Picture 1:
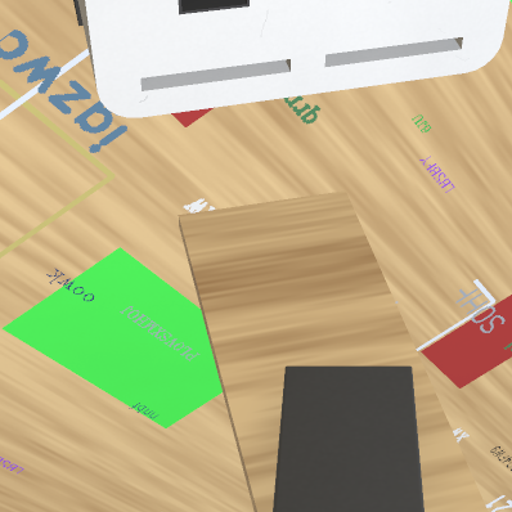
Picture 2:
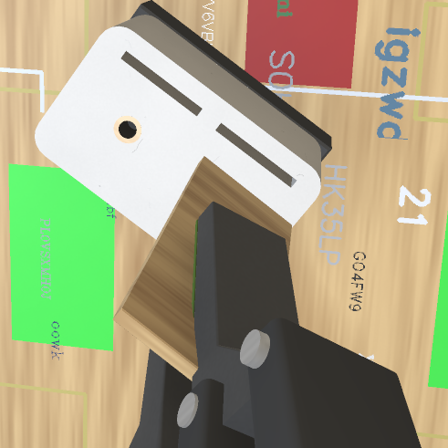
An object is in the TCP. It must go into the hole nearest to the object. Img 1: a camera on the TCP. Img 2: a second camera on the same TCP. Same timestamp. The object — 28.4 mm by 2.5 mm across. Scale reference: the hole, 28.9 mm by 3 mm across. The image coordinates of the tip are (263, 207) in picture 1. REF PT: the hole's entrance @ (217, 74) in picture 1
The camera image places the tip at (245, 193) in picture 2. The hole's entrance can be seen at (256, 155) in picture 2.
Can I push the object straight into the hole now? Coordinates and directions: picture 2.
No. Move the object 1.0 mm to the far side. Then slide it straight in.
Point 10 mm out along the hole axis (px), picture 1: (228, 105)
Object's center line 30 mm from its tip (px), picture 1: (311, 341)
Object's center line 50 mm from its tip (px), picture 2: (218, 281)
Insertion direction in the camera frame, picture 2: [0.13, -0.21, 0.97]
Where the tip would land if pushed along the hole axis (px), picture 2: (257, 152)
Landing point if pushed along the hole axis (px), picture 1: (218, 79)
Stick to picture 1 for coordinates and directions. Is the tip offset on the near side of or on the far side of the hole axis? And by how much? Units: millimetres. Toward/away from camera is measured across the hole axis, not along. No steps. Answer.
Far side, 1.0 mm
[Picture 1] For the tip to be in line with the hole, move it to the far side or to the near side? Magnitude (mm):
Near side, 1.0 mm
